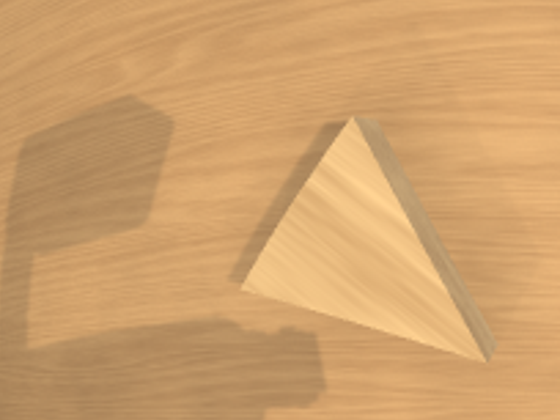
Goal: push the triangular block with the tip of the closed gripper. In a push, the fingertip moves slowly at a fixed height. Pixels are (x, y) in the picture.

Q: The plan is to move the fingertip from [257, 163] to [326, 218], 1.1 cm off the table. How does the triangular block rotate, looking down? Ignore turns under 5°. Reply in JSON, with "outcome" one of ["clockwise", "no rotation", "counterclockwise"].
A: {"outcome": "no rotation"}
